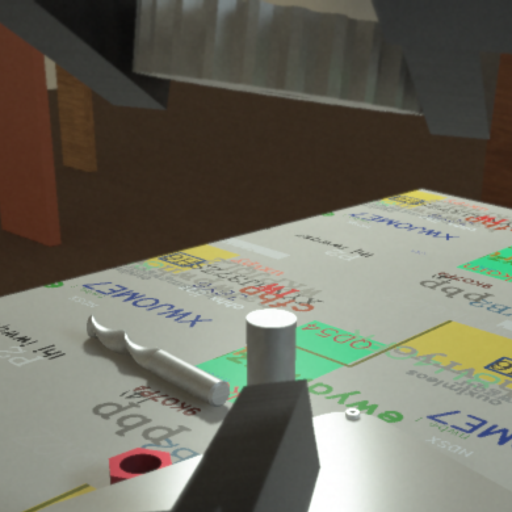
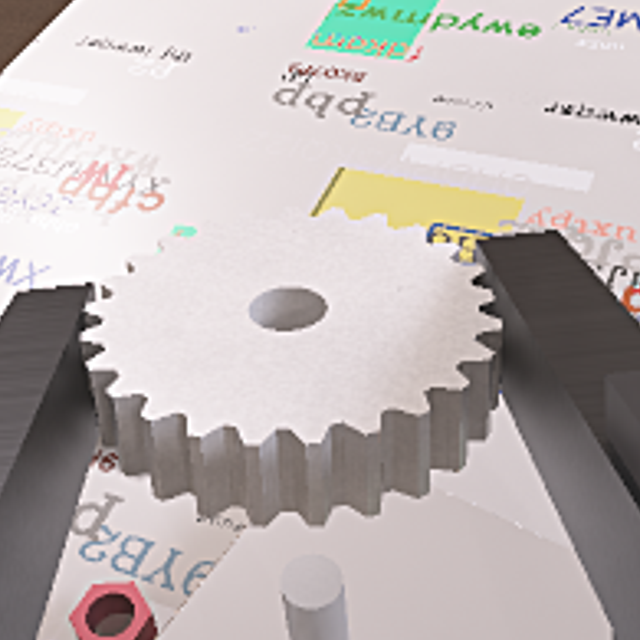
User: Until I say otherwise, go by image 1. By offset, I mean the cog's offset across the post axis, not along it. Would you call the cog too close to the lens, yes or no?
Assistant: No

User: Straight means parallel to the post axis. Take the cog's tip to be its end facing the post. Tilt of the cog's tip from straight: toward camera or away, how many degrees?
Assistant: Toward, 9°

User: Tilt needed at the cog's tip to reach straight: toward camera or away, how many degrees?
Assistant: Away, 9°

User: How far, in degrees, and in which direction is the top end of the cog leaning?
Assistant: 6° to the right

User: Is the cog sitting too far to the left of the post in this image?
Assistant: No

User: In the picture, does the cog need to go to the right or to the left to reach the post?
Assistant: It needs to go to the left.

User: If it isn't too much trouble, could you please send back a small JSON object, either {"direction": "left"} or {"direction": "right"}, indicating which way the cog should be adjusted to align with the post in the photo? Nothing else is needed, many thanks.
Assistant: {"direction": "left"}
